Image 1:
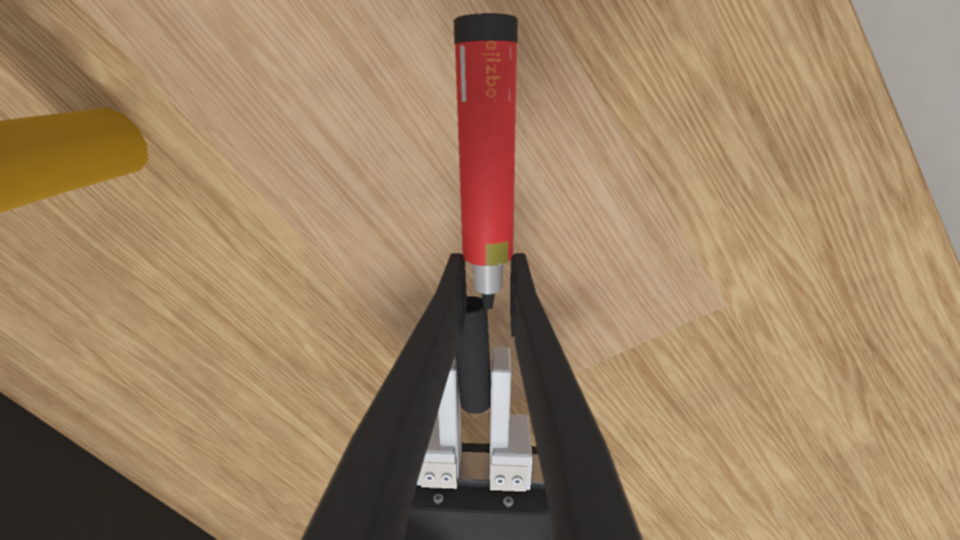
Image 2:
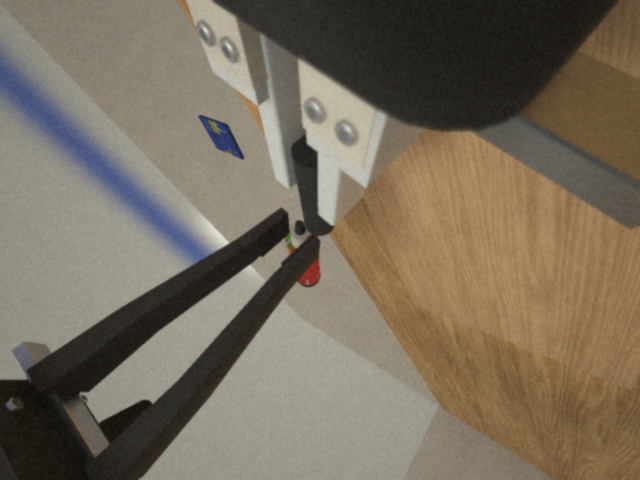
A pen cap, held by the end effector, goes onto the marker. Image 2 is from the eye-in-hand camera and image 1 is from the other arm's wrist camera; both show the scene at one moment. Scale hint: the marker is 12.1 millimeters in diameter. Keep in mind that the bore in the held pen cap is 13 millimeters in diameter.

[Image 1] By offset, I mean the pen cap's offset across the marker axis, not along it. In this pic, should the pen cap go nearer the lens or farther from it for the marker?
Nearer
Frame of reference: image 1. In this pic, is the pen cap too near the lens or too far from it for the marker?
Too far
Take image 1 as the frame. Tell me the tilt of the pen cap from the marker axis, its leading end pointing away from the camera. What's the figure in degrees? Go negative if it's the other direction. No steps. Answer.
0
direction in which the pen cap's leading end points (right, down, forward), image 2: [0.04, 0.42, 0.91]
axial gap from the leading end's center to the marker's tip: 2 mm
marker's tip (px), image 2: (298, 223)
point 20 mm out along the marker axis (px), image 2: (295, 203)
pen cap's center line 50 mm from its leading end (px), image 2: (314, 153)
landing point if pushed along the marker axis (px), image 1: (468, 299)
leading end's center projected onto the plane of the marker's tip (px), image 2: (319, 224)
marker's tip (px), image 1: (488, 307)
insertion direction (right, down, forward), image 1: [-0.02, -0.92, -0.40]
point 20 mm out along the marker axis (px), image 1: (488, 349)
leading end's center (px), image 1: (469, 303)
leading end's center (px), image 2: (319, 222)
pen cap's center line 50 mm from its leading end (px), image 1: (476, 398)
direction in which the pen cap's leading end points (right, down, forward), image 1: [-0.06, -0.92, -0.40]
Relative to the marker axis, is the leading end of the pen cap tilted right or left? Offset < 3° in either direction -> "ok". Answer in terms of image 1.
ok
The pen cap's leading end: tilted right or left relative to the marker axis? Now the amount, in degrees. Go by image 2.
right, 1°
